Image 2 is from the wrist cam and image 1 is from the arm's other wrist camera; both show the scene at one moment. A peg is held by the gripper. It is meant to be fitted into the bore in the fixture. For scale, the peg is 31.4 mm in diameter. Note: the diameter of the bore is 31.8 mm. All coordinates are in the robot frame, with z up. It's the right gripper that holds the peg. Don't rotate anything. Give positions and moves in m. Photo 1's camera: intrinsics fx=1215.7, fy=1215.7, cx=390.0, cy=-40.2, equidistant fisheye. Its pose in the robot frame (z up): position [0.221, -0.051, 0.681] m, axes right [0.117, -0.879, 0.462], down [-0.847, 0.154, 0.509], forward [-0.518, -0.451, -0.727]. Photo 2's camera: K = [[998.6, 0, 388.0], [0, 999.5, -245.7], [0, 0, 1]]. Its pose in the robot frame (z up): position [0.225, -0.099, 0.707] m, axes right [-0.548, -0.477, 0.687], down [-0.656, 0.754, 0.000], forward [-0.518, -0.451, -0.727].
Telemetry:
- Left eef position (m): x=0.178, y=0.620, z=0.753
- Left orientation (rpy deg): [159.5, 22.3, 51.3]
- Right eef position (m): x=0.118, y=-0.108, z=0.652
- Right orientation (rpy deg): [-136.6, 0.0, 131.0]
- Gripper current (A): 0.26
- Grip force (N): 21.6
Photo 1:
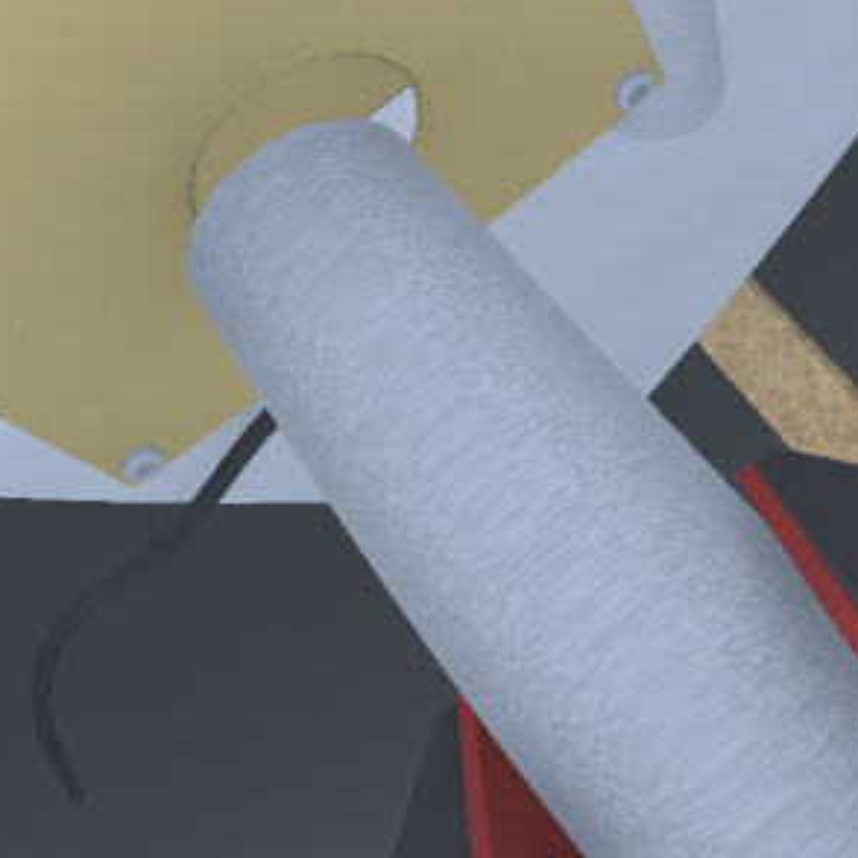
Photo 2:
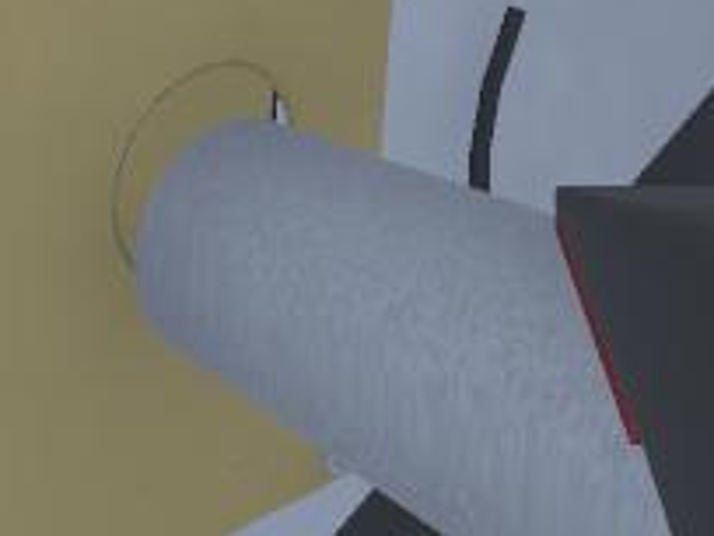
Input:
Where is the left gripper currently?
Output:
x=0.178, y=0.620, z=0.753
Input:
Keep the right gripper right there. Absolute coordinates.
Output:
x=0.118, y=-0.108, z=0.652
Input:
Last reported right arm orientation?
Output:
[-136.6, 0.0, 131.0]
